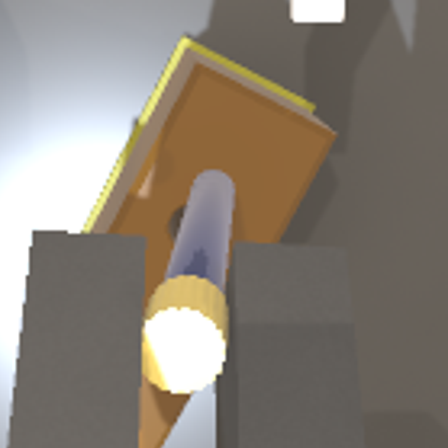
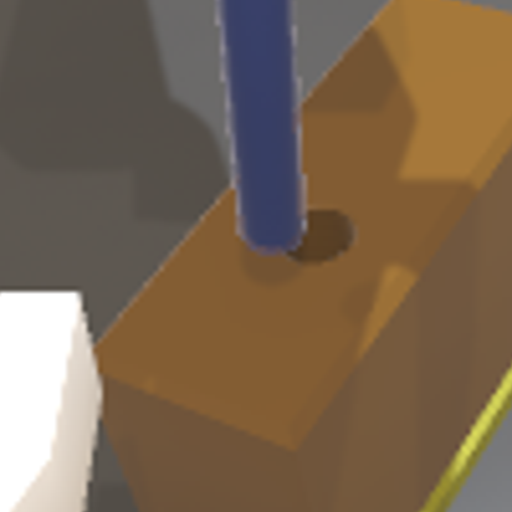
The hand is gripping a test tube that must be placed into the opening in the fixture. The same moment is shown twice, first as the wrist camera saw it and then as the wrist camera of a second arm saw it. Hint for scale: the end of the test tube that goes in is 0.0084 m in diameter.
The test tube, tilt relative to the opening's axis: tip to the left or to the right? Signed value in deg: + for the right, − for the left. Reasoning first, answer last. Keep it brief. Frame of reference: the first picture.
Tip at [213, 189]
50 mm back along its center line: [200, 252]
If it were straight, that would be at [237, 253]
The difference has a component of 36.7 px to the left
At about 6.48 px/mm, that's 36.7 / 6.48 = 5.7 mm
Its rear end leans asin(5.7 / 50) = 7° that way, so its tip points to the right
Answer: 7
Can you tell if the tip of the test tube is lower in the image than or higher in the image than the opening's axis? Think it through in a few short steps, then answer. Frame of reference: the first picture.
Tip at [213, 189], opening at [193, 228]
Gap along the axis ≈ 10.4 mm
Pushed straight in, it lands at [209, 179]
Its miss has a component of 48.8 px toward the top of the picture
Scale that way ≈ 4.71 px/mm
Offset = 48.8 / 4.71 = 10.4 mm
Answer: higher
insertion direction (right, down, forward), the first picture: [0.01, -0.24, 0.97]
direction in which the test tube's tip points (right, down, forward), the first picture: [0.13, -0.24, 0.96]
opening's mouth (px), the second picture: [316, 232]
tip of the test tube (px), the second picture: [272, 233]
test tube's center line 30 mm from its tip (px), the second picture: [258, 40]
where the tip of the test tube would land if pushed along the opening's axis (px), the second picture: [286, 291]
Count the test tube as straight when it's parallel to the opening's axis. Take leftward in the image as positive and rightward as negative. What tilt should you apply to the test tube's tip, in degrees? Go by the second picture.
-6°
